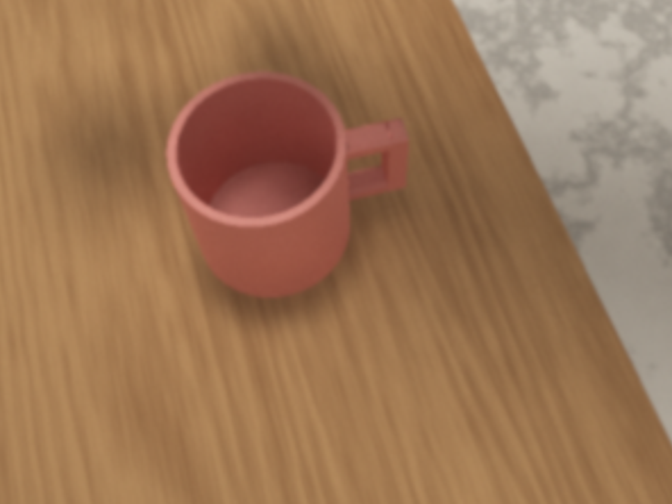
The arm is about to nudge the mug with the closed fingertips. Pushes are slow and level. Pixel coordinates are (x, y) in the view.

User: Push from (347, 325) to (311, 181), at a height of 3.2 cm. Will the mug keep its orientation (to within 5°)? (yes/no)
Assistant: no

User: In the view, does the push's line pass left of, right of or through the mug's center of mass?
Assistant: Right of it

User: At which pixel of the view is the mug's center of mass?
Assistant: (280, 191)

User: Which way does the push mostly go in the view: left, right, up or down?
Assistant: up
